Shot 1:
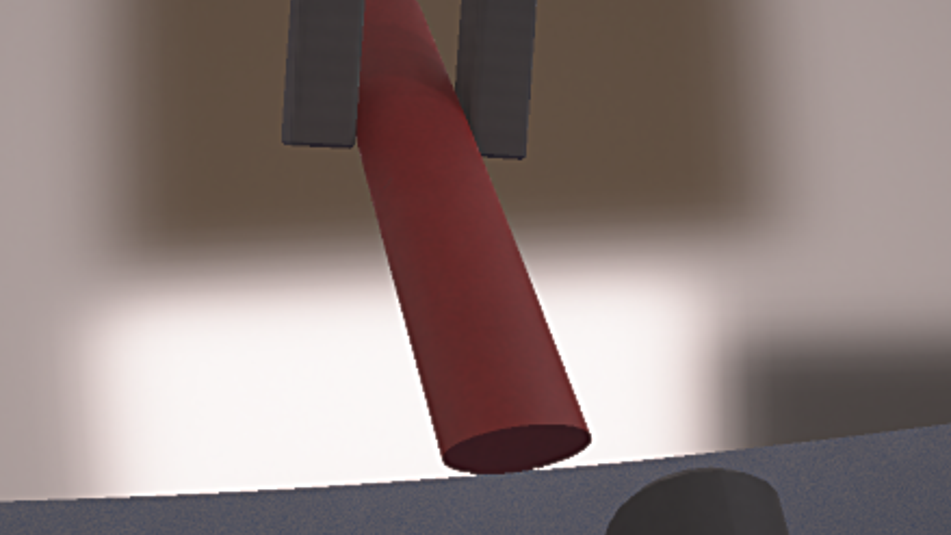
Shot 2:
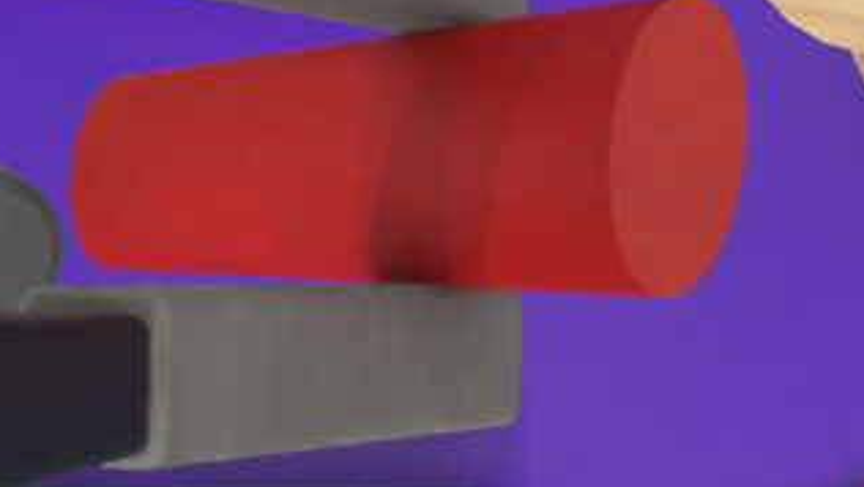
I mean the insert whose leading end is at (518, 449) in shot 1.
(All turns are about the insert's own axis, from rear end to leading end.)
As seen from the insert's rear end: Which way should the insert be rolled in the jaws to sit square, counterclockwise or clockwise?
counterclockwise
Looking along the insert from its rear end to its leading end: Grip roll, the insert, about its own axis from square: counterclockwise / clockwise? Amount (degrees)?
clockwise, 6°
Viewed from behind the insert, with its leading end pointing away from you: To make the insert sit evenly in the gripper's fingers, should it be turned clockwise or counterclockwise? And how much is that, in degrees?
counterclockwise, 6°
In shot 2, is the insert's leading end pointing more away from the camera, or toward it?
away
